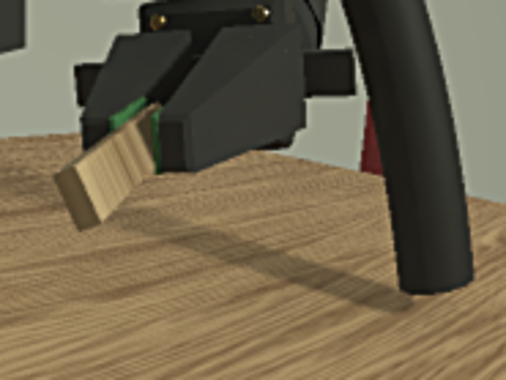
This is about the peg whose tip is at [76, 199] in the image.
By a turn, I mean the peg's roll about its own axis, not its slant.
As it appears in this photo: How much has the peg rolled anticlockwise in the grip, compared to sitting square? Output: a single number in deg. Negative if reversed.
+20

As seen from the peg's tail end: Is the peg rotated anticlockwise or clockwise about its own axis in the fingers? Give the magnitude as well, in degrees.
Clockwise, 20°
